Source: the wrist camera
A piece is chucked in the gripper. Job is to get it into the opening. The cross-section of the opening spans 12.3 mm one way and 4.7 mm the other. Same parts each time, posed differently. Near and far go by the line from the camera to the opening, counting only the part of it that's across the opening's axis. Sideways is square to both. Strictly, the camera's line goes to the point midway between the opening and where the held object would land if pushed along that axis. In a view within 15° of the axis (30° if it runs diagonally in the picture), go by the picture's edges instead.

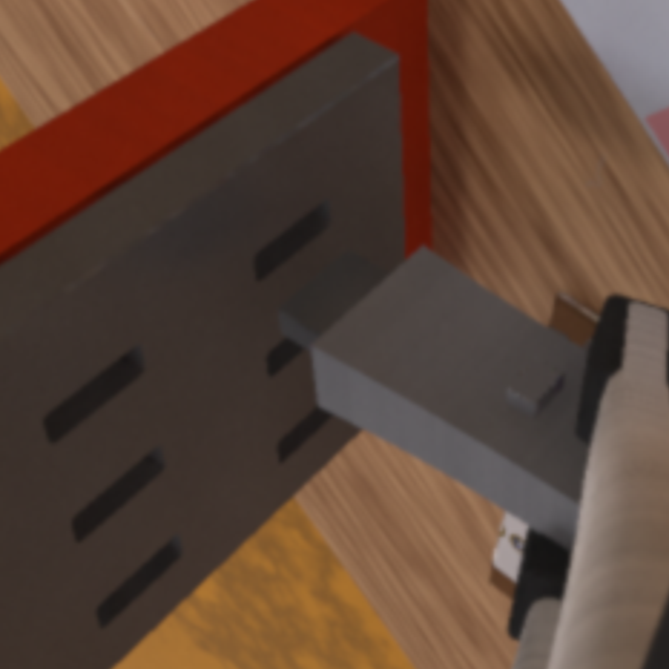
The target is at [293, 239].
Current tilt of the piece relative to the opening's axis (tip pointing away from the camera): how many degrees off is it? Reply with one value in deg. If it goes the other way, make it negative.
0
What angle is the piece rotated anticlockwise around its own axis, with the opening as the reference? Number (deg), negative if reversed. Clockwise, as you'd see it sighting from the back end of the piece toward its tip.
1
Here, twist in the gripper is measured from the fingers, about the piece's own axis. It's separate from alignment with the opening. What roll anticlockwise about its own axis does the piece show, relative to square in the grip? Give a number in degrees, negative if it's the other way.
27
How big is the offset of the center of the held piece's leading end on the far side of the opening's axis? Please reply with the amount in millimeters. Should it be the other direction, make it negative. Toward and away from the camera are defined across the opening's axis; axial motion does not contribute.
-2

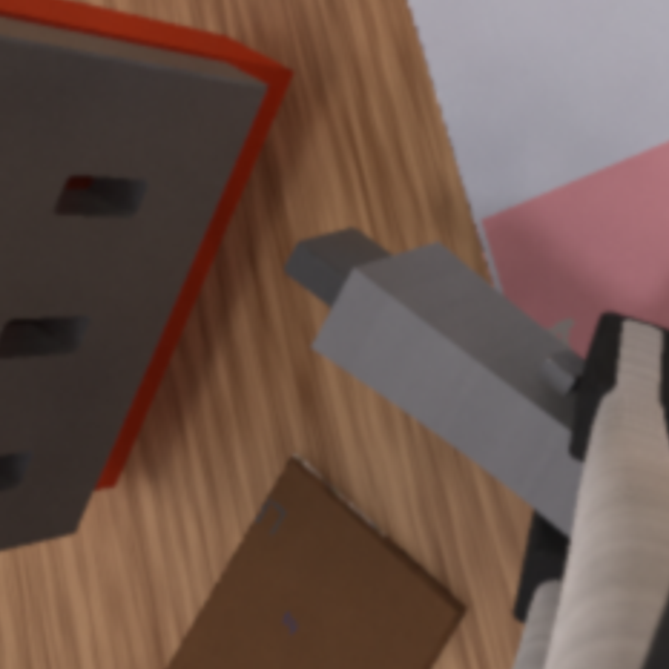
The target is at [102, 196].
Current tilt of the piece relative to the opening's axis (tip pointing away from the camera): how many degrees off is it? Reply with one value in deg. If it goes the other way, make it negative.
-9
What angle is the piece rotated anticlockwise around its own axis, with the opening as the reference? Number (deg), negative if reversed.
7
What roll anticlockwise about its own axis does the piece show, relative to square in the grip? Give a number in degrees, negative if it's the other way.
-5
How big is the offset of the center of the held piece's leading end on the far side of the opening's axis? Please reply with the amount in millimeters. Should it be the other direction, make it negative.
9

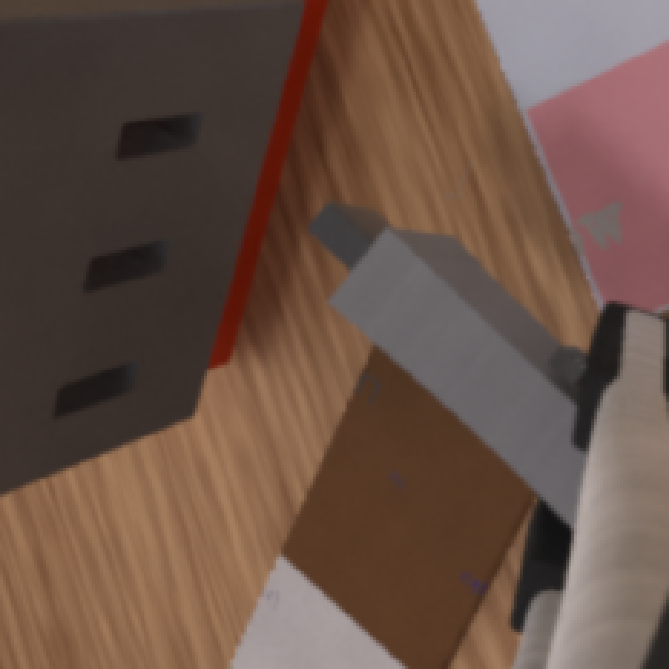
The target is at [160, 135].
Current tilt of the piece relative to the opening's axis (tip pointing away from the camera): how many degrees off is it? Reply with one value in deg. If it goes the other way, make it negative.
-8
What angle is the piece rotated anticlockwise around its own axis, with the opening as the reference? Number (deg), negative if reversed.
-19
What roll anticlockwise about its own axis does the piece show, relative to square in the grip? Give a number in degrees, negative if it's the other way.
-19
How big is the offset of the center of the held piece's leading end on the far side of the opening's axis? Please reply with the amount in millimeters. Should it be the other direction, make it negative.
4

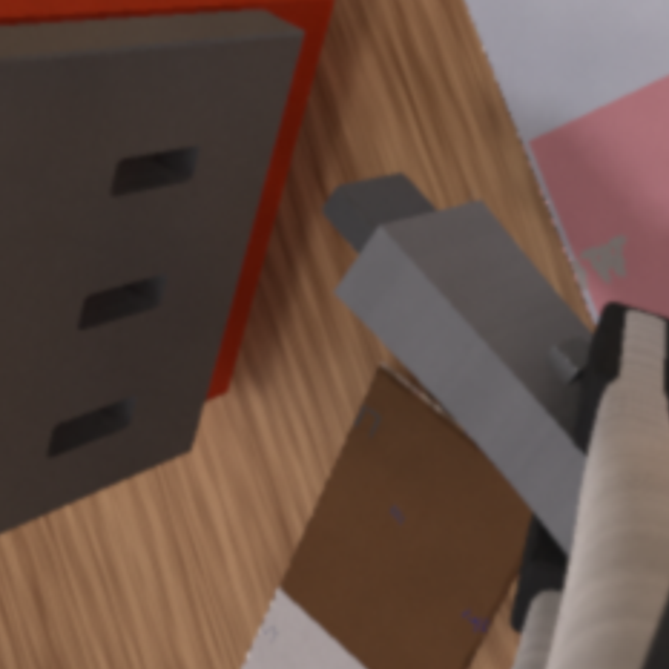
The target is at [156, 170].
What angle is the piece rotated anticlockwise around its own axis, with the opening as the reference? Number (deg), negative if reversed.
0
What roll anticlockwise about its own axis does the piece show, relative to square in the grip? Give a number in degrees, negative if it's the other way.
0
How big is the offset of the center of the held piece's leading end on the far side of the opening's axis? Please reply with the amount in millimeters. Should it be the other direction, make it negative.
5
